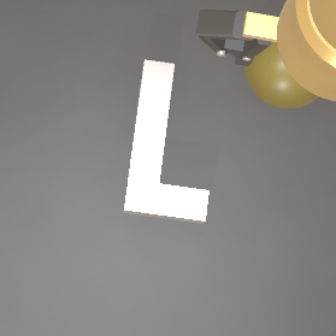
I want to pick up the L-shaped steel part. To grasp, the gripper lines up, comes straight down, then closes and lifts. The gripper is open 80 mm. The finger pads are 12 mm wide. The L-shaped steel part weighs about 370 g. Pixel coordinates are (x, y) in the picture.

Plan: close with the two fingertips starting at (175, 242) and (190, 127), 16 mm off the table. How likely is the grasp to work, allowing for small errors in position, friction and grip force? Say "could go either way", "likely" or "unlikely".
could go either way
